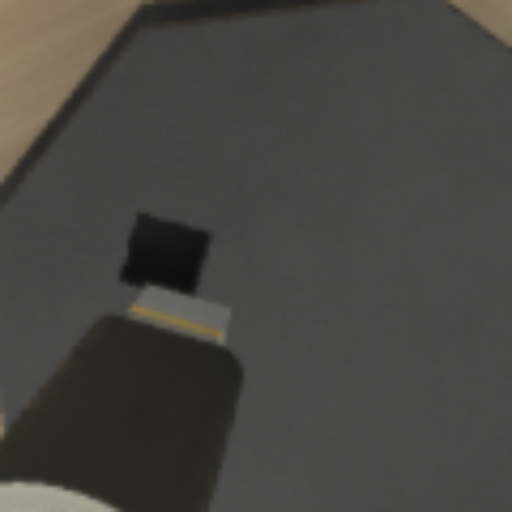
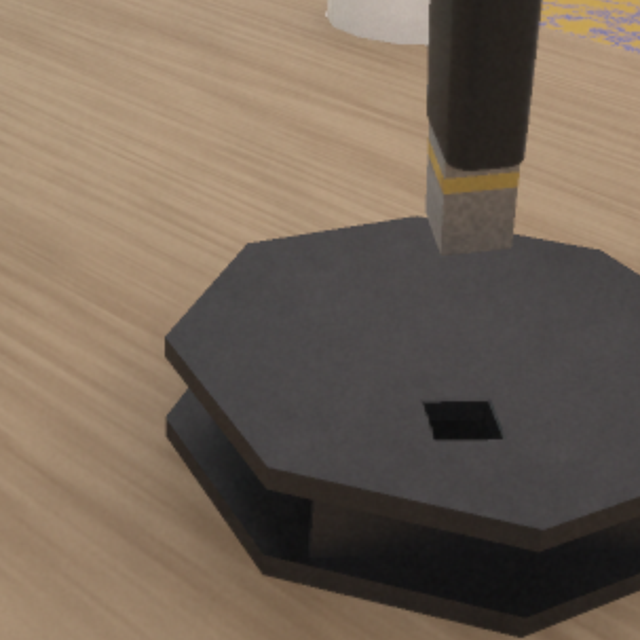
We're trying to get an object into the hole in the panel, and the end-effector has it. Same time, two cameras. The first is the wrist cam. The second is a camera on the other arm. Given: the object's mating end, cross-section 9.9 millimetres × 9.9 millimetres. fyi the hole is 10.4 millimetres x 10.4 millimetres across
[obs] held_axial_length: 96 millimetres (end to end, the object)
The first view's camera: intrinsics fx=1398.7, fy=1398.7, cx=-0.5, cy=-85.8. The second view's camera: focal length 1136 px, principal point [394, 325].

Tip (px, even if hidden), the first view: [180, 336]
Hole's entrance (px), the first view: [165, 258]
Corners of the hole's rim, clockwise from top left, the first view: [138, 214], [212, 234], [192, 303], [119, 283]
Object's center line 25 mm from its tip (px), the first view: [145, 405]
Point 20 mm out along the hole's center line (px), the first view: [168, 320]
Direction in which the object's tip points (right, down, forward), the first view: [0.26, 0.02, 0.96]
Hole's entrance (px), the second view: [462, 418]
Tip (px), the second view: [467, 231]
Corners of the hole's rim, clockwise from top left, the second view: [423, 400], [488, 399], [504, 438], [435, 439]
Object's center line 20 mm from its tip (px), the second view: [476, 105]
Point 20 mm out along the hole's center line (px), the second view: [480, 303]
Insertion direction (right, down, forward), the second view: [-0.09, 0.87, 0.49]
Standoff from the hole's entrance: 0.0309 m
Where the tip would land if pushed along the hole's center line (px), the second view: [442, 417]
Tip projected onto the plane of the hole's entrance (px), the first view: [174, 239]

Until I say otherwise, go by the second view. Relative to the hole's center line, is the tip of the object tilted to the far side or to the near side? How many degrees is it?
13° to the far side

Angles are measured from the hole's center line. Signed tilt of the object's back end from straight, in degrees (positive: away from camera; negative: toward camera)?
-13°

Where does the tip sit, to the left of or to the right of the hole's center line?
Left

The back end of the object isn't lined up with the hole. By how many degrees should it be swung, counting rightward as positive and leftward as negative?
+3°

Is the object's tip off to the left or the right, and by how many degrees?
The right, 3°

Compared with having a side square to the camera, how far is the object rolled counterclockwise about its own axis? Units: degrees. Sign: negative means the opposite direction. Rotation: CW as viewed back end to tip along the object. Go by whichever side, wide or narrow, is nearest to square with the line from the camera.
16

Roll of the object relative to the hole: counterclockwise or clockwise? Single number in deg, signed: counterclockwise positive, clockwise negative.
3

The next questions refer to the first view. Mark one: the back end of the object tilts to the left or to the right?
left

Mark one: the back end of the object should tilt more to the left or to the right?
right
